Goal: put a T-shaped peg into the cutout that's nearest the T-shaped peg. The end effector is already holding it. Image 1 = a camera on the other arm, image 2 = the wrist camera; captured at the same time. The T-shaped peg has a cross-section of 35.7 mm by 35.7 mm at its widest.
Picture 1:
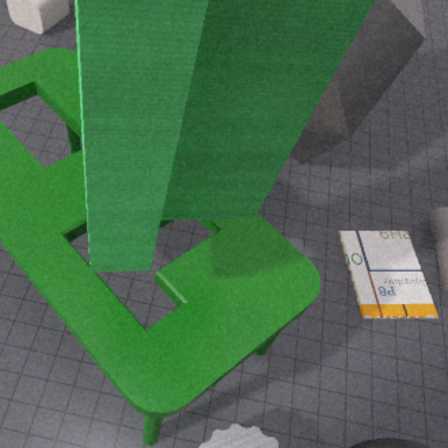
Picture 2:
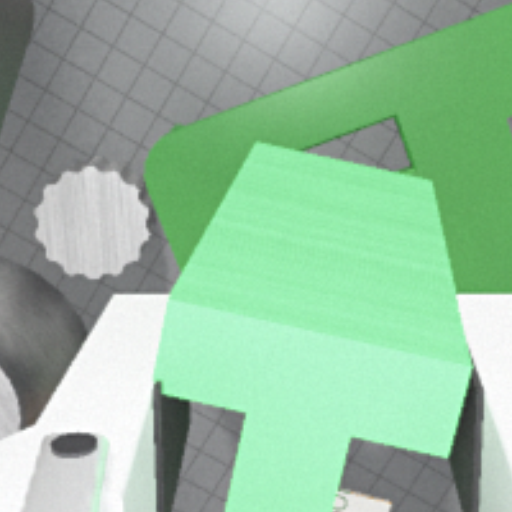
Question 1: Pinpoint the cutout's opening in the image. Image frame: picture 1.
x=157, y=244

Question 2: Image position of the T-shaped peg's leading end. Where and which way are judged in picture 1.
x=169, y=195

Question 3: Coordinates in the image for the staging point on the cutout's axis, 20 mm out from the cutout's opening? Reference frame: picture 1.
x=161, y=191

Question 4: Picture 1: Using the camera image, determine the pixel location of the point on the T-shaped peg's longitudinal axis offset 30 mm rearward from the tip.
x=199, y=66

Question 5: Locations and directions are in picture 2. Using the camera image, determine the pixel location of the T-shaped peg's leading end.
x=324, y=245

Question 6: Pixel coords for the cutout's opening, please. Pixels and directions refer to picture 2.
x=345, y=221

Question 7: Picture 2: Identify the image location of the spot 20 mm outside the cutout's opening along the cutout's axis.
x=352, y=241

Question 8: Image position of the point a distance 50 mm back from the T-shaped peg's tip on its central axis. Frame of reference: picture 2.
x=310, y=330

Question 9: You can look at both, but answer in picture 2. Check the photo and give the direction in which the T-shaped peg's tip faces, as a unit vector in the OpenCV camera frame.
[0.06, -0.23, 0.97]

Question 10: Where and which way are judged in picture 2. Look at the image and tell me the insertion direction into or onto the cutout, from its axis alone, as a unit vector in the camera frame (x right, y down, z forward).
[-0.03, -0.18, 0.98]

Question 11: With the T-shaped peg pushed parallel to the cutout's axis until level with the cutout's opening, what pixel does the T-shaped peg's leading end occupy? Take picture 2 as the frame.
x=319, y=219

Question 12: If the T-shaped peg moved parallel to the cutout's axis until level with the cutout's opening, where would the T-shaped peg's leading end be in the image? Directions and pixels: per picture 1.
x=162, y=261

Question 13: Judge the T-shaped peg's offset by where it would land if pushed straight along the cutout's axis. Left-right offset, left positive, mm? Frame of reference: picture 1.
-2 mm

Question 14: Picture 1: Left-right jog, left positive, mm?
2 mm

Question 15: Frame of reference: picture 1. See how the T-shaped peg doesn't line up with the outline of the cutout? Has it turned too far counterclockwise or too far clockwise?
clockwise

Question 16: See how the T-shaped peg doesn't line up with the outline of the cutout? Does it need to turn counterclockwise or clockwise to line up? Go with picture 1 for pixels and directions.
counterclockwise

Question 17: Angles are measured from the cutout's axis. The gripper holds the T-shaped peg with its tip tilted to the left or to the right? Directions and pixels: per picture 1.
The tip is tilted to the left.

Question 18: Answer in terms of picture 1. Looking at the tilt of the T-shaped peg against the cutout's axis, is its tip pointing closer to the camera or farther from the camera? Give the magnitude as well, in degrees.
farther, 4°

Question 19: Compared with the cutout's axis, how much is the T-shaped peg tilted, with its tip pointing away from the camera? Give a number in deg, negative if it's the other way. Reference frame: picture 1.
4

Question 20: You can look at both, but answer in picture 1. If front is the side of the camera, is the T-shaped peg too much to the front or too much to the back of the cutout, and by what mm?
Too much to the front, 6 mm.

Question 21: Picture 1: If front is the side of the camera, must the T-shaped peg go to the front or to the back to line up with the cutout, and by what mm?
To the back, 6 mm.
